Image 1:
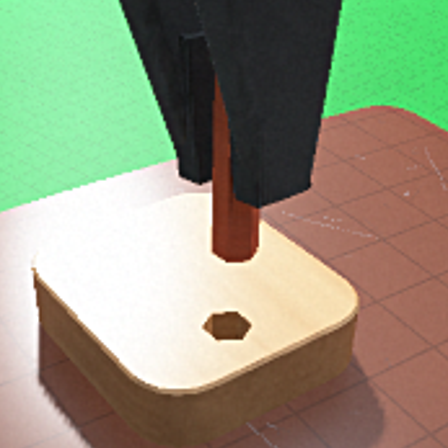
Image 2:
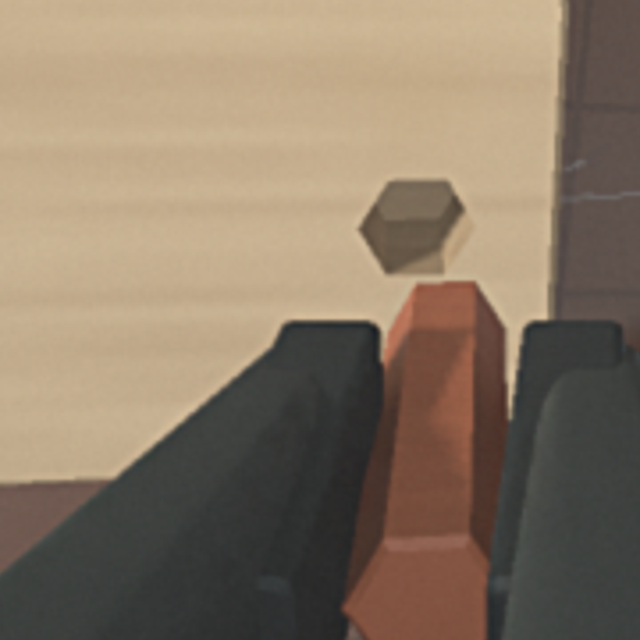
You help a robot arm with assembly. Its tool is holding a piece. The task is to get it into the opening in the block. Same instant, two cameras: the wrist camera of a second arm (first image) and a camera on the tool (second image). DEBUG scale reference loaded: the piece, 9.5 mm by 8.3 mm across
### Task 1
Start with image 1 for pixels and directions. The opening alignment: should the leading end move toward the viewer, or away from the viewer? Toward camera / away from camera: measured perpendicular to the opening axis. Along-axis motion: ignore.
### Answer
Away

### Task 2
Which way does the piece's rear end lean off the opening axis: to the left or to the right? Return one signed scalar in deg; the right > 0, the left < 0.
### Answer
0

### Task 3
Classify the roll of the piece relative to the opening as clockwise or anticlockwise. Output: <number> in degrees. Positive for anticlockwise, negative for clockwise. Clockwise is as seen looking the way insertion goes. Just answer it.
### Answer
3

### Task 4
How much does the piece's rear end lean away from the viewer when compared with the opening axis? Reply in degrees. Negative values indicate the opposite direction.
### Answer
6

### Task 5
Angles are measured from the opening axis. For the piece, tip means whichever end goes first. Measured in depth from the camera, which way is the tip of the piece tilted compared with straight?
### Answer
Toward the camera

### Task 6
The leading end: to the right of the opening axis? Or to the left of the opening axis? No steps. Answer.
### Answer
Right
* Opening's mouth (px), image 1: x=227, y=325
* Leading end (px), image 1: x=234, y=253
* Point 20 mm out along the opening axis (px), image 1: x=229, y=248
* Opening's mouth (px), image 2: x=417, y=228
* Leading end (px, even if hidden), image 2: x=447, y=327
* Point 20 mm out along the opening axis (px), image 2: x=425, y=328
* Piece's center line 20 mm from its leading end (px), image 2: x=439, y=447
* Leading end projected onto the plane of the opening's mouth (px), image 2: x=436, y=228
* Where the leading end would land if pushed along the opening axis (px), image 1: x=231, y=330

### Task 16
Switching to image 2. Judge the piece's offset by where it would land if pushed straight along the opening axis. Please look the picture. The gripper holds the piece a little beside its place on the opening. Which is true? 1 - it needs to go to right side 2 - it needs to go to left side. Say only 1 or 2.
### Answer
2
